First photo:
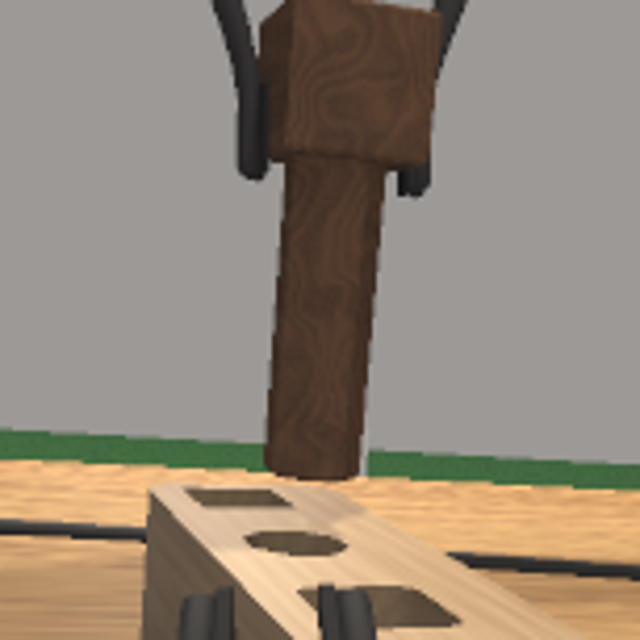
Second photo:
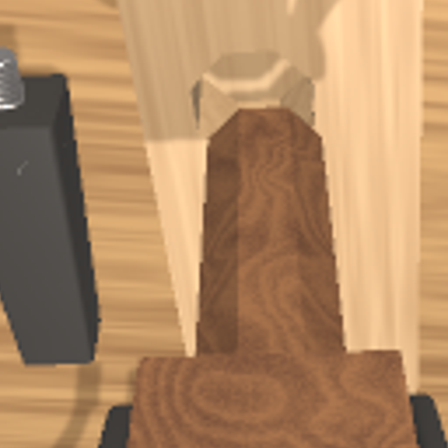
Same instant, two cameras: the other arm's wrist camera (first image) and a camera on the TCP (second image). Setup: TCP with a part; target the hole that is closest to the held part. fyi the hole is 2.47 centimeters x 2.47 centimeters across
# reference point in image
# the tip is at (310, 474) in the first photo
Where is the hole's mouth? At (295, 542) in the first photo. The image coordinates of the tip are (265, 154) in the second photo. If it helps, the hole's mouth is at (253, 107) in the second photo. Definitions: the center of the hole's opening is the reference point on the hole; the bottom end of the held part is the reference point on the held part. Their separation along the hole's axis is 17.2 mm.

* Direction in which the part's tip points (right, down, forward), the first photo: [-0.08, 0.98, 0.18]
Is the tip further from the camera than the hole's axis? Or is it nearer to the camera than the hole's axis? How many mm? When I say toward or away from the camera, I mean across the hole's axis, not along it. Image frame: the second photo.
Further, 0.7 mm
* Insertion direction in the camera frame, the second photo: [-0.06, -0.65, 0.76]
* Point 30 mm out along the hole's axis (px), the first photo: (305, 420)
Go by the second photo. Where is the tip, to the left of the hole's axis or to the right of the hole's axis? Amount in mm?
Right, 2.1 mm
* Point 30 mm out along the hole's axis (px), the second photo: (254, 188)
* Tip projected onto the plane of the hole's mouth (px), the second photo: (264, 110)
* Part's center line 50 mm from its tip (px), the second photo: (270, 325)
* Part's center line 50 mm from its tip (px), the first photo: (327, 263)
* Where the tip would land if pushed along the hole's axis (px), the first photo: (304, 543)
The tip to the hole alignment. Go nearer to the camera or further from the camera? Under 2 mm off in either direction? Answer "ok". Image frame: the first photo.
ok
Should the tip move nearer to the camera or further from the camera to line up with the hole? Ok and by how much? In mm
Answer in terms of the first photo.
Further, 0.1 mm
